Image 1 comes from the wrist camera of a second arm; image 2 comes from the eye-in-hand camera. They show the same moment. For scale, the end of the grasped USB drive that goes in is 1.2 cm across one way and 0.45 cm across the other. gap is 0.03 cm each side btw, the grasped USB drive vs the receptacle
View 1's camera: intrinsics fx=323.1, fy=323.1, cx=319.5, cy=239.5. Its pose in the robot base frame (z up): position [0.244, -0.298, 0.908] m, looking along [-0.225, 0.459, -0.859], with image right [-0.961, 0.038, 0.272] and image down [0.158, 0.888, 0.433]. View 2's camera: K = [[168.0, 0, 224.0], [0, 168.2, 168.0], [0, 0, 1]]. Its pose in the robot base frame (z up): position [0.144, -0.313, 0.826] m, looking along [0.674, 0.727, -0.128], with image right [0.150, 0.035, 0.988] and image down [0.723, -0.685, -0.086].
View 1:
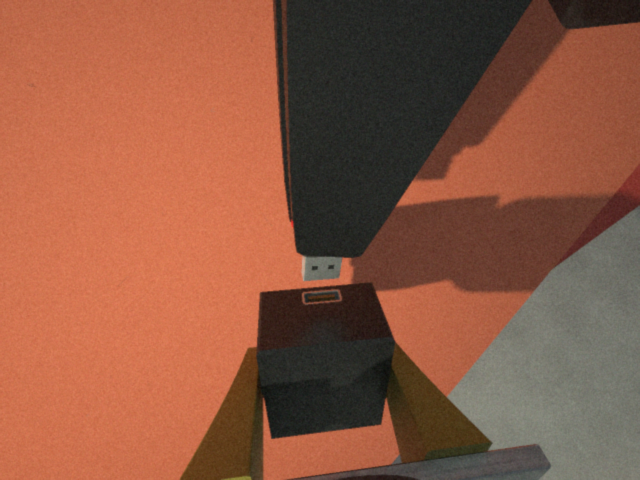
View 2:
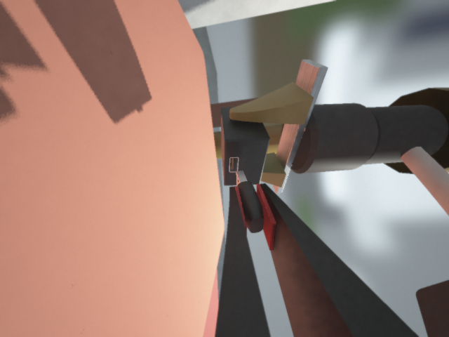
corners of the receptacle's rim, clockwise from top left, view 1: (303, 293), (337, 290), (340, 299), (304, 303)
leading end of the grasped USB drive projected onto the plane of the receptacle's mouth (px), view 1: (320, 301)
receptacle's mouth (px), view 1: (321, 296)
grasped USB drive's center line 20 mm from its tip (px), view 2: (248, 201)
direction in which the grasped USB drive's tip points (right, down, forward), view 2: [-0.16, -0.61, 0.78]
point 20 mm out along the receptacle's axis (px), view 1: (321, 250)
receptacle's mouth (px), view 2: (233, 164)
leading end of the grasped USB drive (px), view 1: (320, 275)
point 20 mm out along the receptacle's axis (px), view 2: (237, 186)

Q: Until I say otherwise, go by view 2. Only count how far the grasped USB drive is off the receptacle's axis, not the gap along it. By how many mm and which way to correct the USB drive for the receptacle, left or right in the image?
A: 2 mm left

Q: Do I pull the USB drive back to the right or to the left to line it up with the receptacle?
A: left
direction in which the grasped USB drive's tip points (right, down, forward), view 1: [-0.07, 0.79, 0.61]

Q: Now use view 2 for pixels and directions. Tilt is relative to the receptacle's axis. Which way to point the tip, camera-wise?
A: Toward the camera.

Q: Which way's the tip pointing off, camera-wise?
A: Away from the camera.

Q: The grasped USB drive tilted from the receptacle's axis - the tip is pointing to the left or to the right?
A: left

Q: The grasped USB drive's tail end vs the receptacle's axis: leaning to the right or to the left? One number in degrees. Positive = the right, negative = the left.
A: 7
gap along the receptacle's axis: 12 mm

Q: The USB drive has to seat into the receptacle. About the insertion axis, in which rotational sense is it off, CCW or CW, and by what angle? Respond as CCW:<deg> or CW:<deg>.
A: CCW:4

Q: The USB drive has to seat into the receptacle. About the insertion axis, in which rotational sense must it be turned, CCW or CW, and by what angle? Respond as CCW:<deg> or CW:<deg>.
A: CW:4
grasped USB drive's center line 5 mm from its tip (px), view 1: (321, 264)
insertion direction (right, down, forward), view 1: [0.01, 0.84, 0.54]
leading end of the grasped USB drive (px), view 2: (239, 177)

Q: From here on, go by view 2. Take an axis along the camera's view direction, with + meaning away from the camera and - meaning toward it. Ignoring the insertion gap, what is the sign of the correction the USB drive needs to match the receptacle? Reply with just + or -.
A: -

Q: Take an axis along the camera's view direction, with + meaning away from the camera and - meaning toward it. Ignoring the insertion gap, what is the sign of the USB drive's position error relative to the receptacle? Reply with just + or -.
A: +
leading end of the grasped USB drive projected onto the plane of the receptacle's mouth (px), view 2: (237, 165)

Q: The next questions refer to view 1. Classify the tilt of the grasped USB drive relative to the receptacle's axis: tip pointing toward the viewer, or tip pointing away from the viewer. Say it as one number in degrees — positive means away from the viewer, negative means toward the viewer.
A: 5

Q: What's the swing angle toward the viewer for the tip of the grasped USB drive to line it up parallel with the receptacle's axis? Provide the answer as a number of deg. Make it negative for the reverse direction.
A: 5
